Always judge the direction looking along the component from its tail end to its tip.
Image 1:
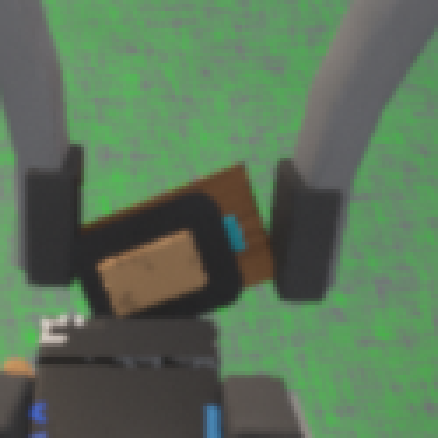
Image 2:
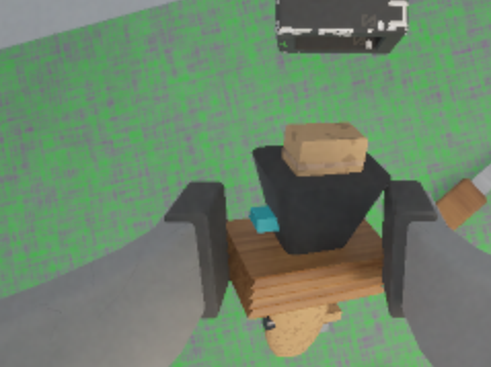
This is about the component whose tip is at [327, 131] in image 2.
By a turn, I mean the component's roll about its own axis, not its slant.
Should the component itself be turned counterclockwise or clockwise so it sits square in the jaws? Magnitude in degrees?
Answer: Counterclockwise, 25 degrees
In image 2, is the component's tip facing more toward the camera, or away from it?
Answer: Toward
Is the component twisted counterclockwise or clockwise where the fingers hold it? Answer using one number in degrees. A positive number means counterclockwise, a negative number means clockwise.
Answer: -25
